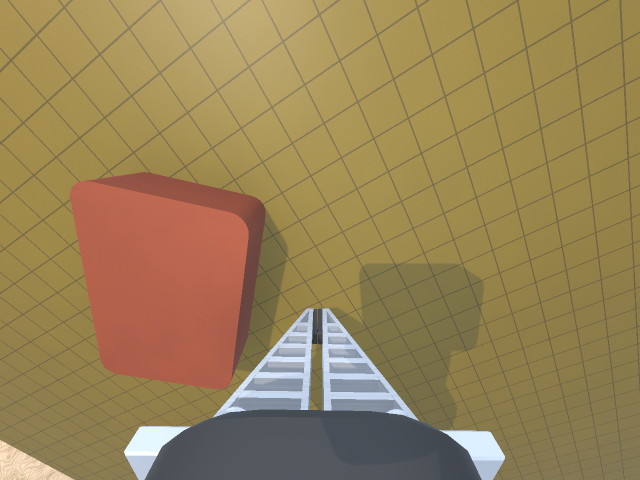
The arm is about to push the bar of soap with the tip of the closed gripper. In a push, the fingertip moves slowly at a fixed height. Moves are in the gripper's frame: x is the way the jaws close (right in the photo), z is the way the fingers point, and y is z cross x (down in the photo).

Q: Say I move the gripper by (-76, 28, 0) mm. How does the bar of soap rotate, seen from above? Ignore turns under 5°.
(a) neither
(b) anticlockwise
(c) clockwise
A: c
